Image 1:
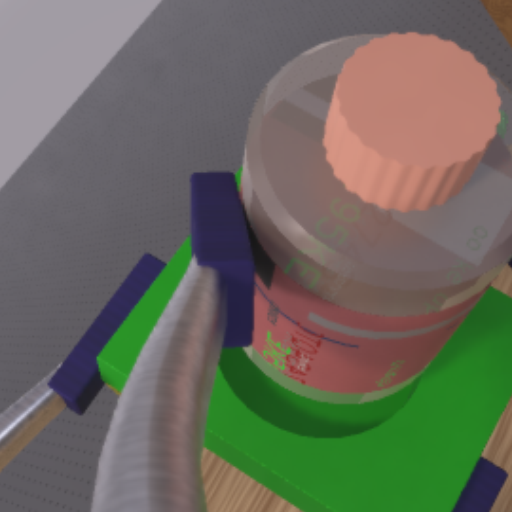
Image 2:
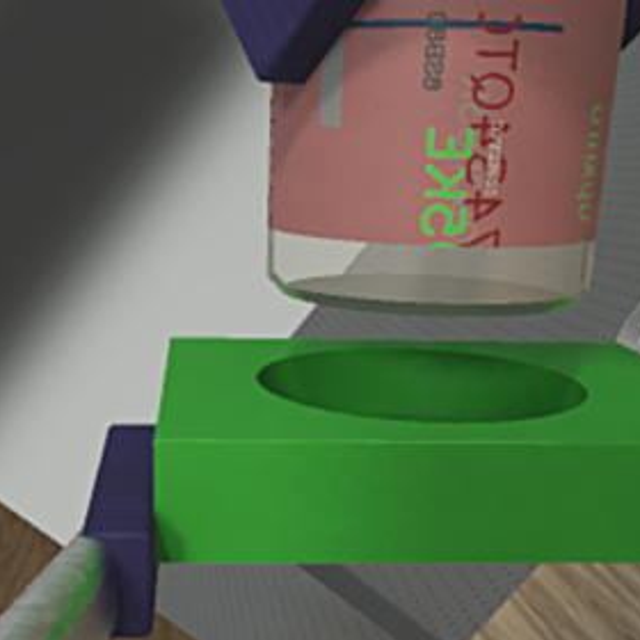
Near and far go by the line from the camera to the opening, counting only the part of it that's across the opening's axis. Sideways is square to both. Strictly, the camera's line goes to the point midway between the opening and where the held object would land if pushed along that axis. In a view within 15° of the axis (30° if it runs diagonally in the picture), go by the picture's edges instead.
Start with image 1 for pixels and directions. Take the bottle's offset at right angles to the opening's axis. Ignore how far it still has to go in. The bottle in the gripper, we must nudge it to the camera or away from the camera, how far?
To the camera, 2.6 mm.
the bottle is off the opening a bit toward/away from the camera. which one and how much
away, 2.6 mm
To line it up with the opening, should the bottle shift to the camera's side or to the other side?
the camera's side
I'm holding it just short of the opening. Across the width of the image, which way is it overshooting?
To the right.
